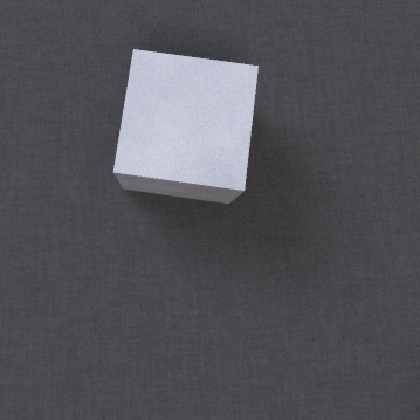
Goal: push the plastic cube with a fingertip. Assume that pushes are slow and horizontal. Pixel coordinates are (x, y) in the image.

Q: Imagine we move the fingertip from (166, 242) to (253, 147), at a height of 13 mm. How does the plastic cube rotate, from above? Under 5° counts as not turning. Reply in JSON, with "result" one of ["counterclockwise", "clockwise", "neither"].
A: {"result": "counterclockwise"}
